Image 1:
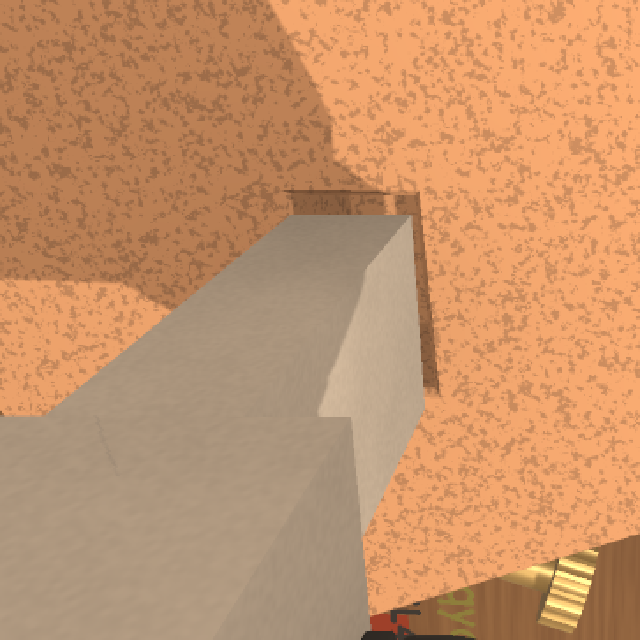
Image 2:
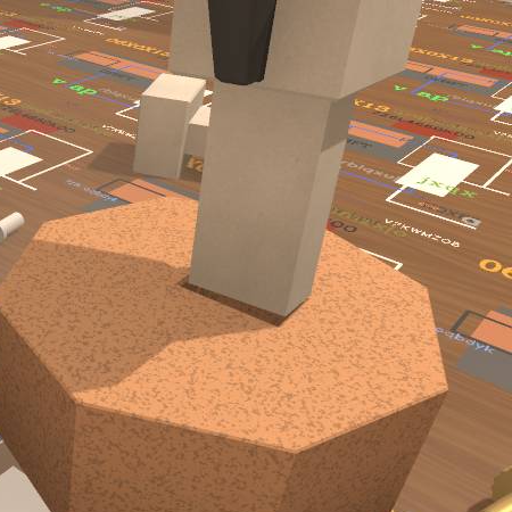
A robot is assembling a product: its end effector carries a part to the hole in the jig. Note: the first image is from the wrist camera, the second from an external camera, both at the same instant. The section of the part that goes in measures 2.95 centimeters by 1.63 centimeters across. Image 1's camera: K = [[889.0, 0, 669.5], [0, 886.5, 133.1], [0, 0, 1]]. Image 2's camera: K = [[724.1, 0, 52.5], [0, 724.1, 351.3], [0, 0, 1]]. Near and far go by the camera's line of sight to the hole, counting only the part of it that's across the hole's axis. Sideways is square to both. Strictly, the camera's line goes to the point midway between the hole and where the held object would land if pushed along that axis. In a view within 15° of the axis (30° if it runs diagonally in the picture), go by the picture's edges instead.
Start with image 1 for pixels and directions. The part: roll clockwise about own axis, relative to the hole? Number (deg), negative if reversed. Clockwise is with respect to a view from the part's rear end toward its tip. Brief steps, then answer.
Across its tip, its midline runs from (301, 314) to (418, 314)
Matched to the hole, that would run from (301, 314) to (418, 313)
So it's rolled about 1° clockwise
Answer: 1

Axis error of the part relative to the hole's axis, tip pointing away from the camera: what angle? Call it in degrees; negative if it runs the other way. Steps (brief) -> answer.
Tip at (360, 314)
50 mm back along its center line: (163, 574)
If it were straight, that would be at (140, 605)
The difference has a component of 36.9 px nearer to the camera
At about 8.76 px/mm, that's 36.9 / 8.76 = 4.2 mm
Its rear end leans asin(4.2 / 50) = 5° that way, so its tip points further from the camera
Answer: 5

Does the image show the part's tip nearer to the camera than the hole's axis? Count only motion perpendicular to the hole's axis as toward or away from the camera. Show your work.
Image 1: tip at (360, 314), hole at (362, 297)
Image 2: tip at (248, 289), hole at (241, 291)
Let g be the gap along the axis, d the offset away from image 1's camera, and s the offset to the right in image 1
s ≈ 1.1 mm
In image 1 it looks 2.0 mm out along the axis: 0.58 g + 0.81 d - 0.01 s = 2.0
In image 2 it looks 1.0 mm out along the axis: 0.86 g - 0.44 d + 0.25 s = 1.0
Solving: g = 1.5 mm, d = 1.4 mm
Answer: no
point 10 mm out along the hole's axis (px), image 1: (333, 334)
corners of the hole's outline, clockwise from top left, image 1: (287, 196), (412, 197), (433, 392), (316, 389)
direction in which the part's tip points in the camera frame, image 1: [0.00, -0.25, 0.97]
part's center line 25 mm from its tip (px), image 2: (263, 204)
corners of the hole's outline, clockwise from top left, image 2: (179, 284), (210, 261), (305, 299), (278, 324)
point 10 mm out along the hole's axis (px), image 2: (248, 260)
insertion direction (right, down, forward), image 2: [-0.03, 0.80, 0.60]
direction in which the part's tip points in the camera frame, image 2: [-0.02, 0.85, 0.53]
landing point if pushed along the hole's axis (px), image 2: (247, 293)
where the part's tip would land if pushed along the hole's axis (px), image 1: (364, 308)
